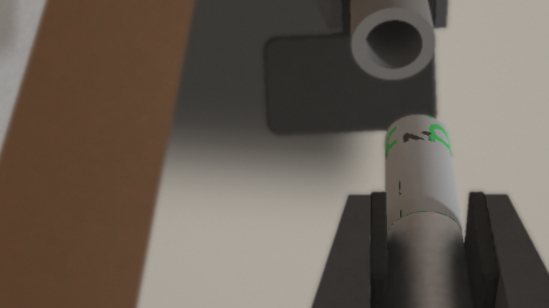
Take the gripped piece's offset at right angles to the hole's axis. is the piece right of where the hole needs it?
yes
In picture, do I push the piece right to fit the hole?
No
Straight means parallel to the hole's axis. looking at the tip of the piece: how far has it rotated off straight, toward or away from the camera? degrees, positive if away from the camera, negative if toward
+2°
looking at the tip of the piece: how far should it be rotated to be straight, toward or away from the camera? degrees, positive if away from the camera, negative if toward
-2°
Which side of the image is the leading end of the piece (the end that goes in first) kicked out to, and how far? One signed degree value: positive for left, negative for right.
-2°
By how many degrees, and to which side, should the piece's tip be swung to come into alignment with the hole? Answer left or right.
2 degrees, left
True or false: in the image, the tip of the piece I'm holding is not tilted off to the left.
True
